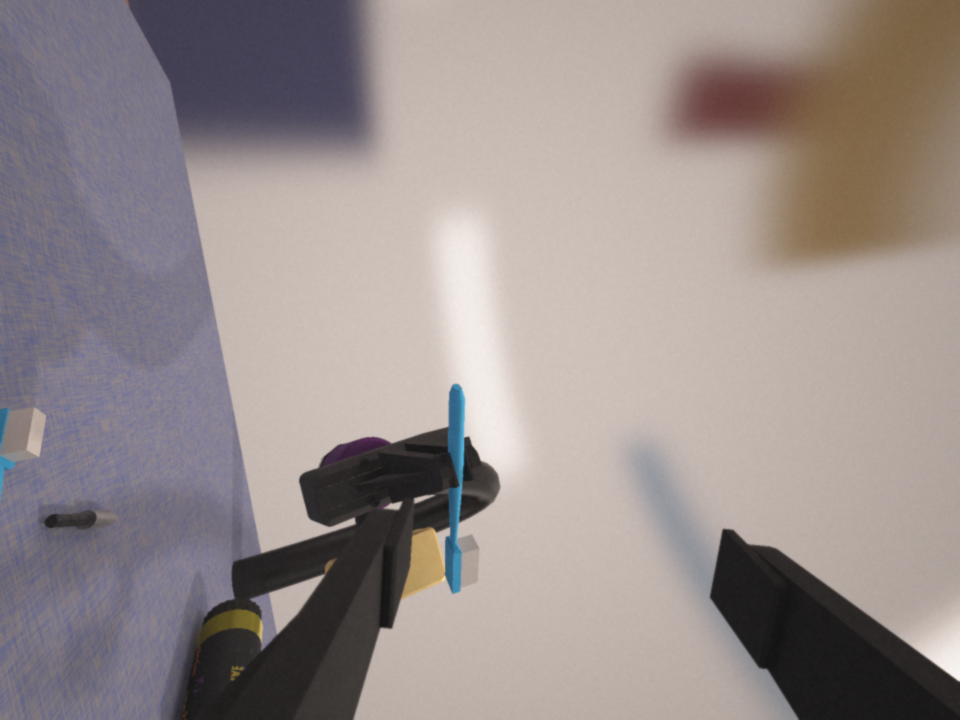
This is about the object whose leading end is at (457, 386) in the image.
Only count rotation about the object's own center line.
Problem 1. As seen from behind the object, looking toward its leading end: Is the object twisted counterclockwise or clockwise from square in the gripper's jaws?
Counterclockwise
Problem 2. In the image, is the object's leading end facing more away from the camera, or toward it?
Toward
